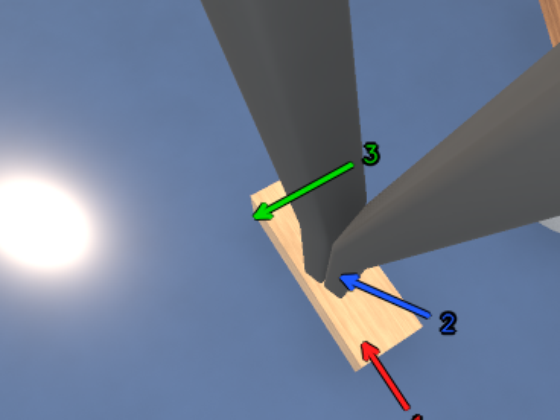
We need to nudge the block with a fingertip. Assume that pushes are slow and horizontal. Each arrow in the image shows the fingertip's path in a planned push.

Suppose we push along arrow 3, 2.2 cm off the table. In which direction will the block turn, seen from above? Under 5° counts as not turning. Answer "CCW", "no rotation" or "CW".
CCW
